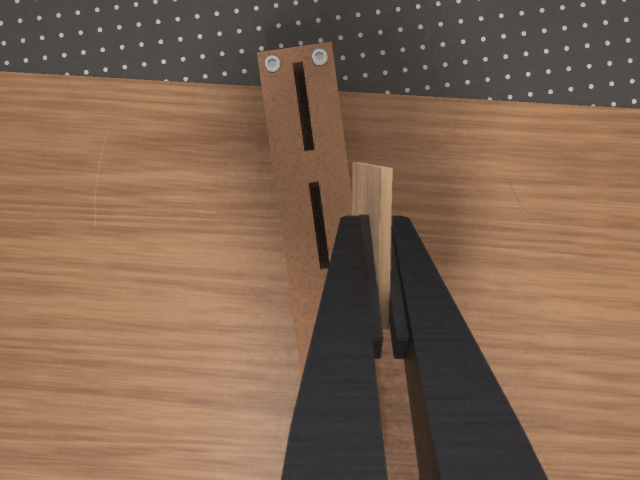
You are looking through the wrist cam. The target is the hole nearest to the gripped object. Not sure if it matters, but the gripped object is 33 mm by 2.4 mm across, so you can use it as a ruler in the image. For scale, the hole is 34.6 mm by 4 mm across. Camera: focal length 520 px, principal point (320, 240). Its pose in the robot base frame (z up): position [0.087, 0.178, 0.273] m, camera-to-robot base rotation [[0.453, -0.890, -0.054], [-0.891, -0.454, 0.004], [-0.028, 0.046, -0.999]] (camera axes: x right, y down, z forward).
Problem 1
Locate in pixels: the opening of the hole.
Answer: (319, 225)
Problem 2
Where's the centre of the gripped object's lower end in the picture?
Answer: (355, 207)
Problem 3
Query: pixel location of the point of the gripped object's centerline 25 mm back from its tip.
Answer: (360, 215)
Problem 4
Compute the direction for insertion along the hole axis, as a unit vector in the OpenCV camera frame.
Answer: [0.03, -0.05, 1.00]
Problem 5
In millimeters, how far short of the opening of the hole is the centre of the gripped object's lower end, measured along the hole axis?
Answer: Can't tell exactly from nearly end-on: probably 11 to 33 mm. A look from the side would settle it.
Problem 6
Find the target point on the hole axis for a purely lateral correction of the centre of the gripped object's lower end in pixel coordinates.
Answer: (318, 226)
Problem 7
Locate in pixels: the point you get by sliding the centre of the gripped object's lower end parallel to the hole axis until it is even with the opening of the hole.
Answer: (353, 208)
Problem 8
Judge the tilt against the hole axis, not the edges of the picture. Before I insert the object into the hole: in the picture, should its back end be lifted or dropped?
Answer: Lifted
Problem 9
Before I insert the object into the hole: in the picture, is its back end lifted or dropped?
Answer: Dropped
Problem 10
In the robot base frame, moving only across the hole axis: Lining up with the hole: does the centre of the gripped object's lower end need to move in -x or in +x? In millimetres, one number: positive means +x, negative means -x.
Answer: -12
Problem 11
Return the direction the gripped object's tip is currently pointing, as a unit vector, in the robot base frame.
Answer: [0.09, 0.08, -0.99]
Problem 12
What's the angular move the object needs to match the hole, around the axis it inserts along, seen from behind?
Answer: 8 degrees counterclockwise
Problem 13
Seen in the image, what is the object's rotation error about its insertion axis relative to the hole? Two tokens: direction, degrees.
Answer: clockwise 8
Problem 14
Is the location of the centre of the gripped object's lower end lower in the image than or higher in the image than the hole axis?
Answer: higher
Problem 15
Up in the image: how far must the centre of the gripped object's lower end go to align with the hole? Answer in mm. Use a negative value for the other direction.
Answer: -7
